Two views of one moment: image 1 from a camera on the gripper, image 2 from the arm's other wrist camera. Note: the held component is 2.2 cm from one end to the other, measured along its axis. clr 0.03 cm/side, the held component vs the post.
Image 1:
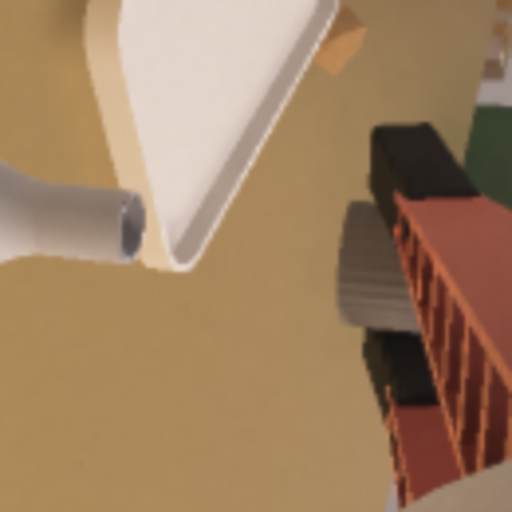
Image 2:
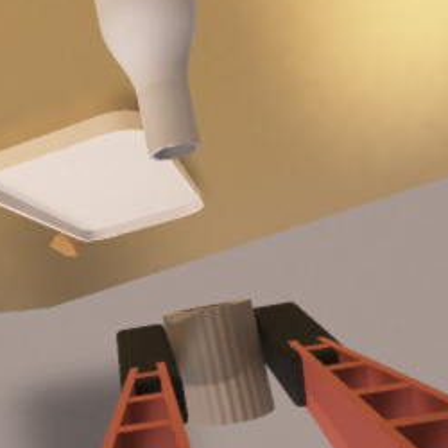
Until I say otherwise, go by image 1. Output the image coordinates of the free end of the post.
(133, 227)

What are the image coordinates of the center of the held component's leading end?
(347, 262)

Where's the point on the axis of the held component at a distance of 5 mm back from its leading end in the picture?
(381, 265)

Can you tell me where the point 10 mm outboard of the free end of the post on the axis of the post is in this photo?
(191, 234)

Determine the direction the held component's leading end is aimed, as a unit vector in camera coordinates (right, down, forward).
[-0.94, -0.08, 0.33]

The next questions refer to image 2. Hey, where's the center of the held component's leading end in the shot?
(206, 307)

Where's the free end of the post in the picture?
(175, 152)

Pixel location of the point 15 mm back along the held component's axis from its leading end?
(221, 378)

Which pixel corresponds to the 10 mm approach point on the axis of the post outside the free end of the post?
(183, 194)

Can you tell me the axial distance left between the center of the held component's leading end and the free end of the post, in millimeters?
35.7 mm

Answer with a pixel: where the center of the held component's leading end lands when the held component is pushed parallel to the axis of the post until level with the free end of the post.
(174, 148)

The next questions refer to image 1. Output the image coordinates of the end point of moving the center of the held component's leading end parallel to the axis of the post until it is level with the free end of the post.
(126, 238)

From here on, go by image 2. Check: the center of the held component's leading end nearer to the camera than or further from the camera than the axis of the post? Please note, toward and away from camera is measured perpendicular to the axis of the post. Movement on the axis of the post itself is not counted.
Nearer

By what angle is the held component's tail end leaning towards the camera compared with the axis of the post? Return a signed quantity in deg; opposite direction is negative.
-2

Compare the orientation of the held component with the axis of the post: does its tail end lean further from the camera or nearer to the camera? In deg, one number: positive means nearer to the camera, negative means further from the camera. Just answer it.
-2

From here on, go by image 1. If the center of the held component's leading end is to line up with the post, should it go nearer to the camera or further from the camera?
Further

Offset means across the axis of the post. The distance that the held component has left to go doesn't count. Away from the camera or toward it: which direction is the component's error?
Toward the camera.

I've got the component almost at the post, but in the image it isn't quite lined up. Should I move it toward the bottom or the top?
top

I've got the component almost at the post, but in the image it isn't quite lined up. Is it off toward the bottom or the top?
bottom
